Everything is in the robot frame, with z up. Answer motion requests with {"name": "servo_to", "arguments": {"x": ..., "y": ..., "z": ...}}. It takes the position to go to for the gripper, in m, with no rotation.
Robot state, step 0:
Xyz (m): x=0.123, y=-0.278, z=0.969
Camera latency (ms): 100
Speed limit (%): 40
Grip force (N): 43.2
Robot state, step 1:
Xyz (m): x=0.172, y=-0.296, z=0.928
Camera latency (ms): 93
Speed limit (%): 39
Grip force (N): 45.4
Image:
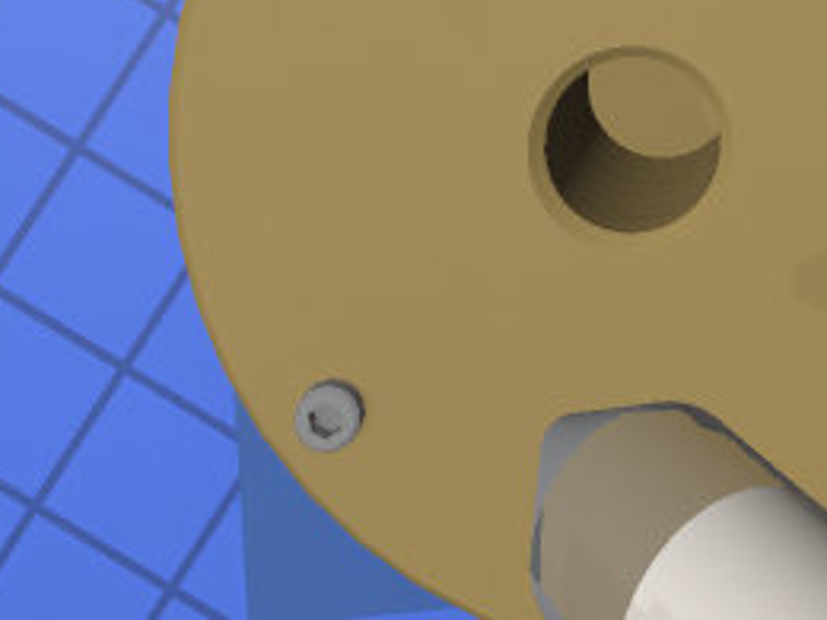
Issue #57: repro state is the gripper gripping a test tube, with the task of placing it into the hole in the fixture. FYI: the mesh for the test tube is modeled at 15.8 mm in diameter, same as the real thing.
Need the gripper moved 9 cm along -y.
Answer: {"name": "servo_to", "arguments": {"x": 0.172, "y": -0.386, "z": 0.928}}
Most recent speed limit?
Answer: 39%
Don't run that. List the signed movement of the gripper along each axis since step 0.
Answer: x=0.049, y=-0.018, z=-0.041
